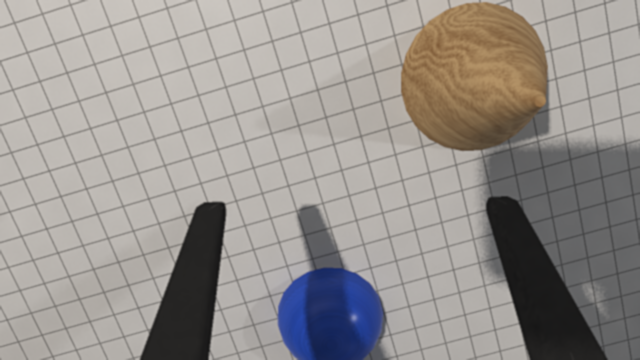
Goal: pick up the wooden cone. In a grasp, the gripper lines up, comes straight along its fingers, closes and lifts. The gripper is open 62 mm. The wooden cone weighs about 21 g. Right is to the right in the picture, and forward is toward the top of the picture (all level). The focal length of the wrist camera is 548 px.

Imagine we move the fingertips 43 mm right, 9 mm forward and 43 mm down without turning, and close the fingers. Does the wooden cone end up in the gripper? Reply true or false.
false

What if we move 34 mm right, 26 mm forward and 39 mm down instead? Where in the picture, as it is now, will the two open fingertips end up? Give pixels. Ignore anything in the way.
[356, 80] and [566, 76]

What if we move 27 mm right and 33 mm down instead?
[334, 171] and [543, 167]

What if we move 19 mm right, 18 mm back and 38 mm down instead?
[306, 223] and [503, 219]

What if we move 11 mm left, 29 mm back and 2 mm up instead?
[186, 321] and [435, 316]
